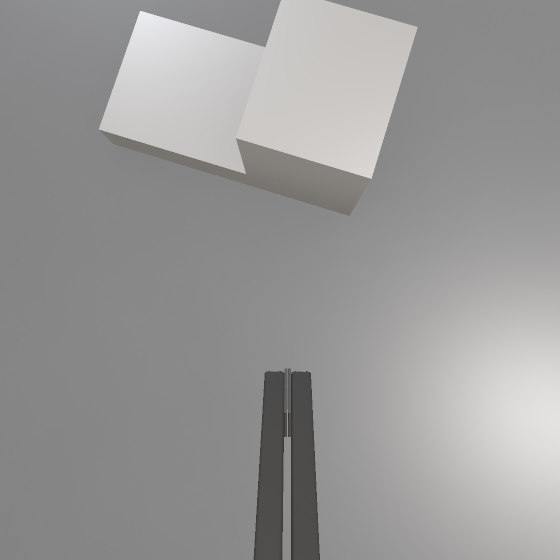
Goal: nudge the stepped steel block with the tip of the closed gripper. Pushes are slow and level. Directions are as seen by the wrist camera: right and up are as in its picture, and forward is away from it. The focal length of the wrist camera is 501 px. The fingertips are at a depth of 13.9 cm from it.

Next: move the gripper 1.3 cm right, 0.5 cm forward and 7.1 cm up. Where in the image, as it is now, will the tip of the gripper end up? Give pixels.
(333, 129)

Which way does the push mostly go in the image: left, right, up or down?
up

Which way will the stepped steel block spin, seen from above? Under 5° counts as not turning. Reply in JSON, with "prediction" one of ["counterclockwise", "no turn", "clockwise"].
{"prediction": "counterclockwise"}

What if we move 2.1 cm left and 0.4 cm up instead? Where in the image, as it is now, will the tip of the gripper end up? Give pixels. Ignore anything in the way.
(211, 367)

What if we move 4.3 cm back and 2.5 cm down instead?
(291, 555)
